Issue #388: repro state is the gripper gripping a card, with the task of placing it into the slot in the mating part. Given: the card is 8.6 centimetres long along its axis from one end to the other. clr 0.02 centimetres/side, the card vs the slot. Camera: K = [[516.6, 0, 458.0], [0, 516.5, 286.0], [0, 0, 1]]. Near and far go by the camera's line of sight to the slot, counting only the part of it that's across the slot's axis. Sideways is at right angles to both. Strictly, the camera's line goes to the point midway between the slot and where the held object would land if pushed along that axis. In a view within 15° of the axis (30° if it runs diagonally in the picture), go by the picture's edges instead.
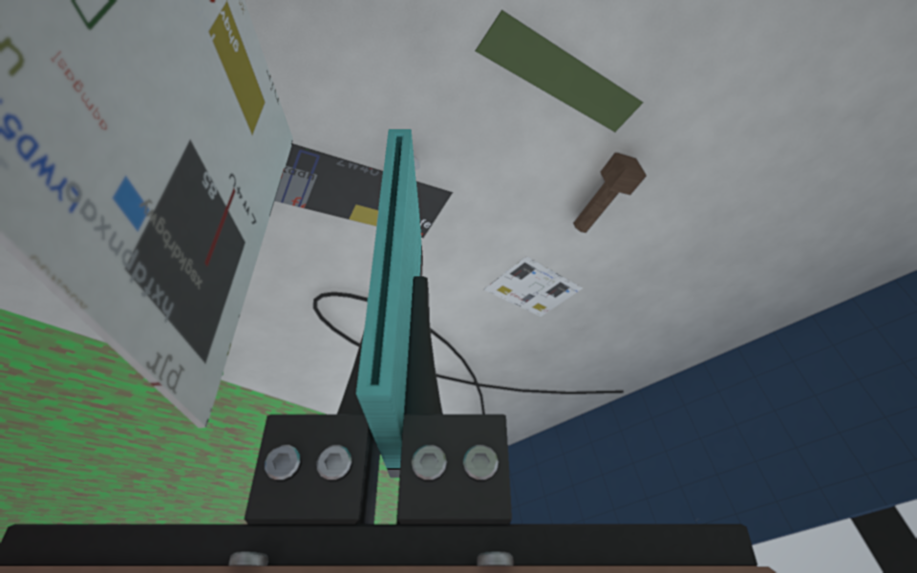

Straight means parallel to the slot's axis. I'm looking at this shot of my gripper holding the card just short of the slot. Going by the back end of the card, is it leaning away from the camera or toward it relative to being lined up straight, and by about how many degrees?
Away from the camera, 4°
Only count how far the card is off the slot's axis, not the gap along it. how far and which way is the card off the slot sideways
20 mm left
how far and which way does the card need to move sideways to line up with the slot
20 mm right
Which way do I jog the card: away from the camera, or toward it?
away
